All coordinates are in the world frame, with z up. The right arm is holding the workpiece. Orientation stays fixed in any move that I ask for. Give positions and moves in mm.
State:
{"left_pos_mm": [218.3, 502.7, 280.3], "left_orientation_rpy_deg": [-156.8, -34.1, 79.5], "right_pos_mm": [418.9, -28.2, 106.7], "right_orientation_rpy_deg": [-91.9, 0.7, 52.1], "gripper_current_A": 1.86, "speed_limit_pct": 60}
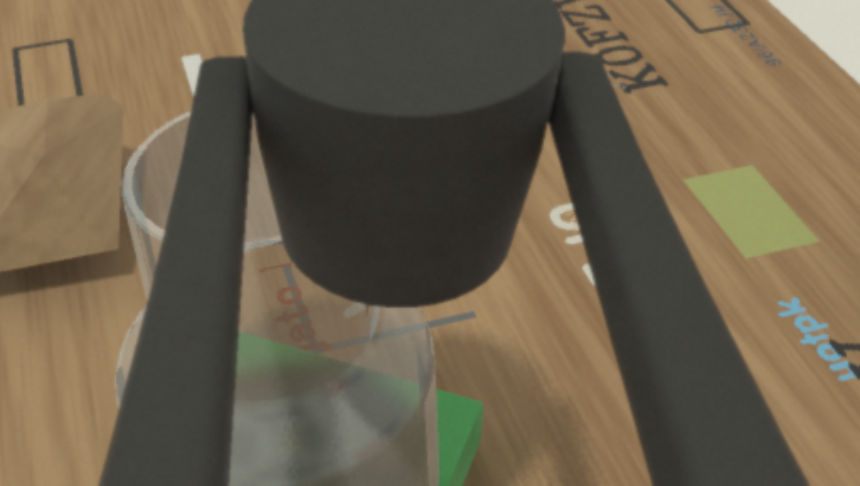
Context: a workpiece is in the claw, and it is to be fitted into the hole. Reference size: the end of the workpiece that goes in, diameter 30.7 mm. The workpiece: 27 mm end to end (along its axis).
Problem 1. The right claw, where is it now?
[418.9, -28.2, 106.7]
